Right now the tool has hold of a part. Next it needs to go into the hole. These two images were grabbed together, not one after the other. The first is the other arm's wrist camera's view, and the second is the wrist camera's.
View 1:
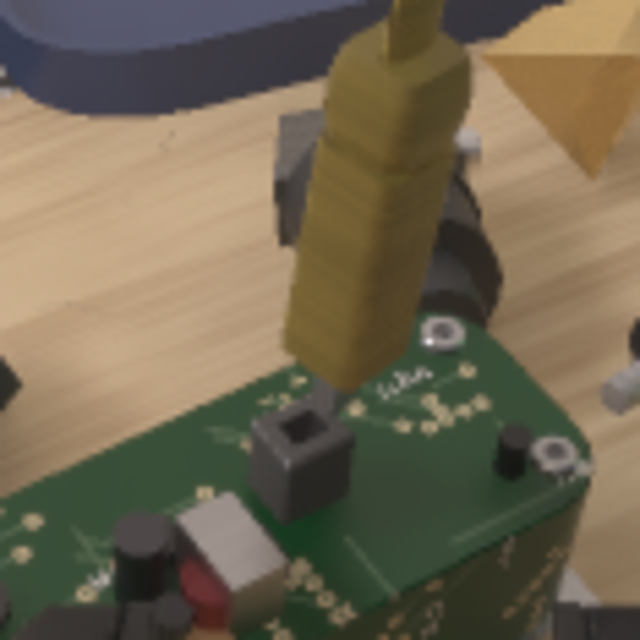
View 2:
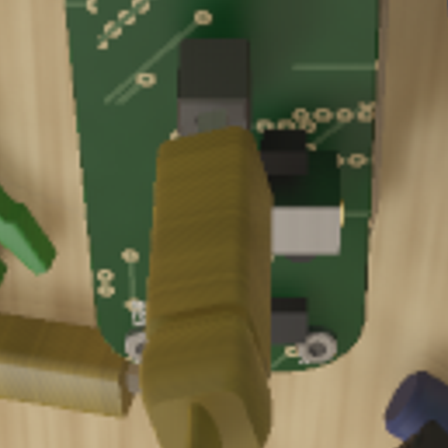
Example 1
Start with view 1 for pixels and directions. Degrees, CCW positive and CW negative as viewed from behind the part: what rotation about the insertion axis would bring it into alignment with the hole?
-14.3°

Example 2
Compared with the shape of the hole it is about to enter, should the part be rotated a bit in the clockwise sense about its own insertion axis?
Yes

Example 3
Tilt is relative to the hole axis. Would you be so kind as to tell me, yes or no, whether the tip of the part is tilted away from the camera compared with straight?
No

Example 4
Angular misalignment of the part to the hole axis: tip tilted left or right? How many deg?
left, 3.8 degrees

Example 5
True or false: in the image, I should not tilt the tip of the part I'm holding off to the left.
True

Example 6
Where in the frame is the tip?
[331, 405]

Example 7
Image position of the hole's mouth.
[303, 427]

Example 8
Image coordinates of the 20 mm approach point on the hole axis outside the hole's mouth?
[318, 279]

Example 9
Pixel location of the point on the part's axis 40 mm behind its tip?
[404, 68]

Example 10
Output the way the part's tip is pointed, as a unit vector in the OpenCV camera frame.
[-0.16, 0.57, 0.80]

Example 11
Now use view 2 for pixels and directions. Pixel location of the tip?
[217, 124]

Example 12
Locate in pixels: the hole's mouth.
[213, 133]

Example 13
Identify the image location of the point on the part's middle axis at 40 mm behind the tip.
[205, 415]

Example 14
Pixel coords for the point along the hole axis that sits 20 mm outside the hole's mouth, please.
[209, 280]

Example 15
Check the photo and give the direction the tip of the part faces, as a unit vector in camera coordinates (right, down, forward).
[0.00, -0.74, 0.68]

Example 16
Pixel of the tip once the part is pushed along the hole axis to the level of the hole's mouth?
[217, 110]

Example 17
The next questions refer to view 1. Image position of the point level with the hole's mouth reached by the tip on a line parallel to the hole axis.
[329, 419]
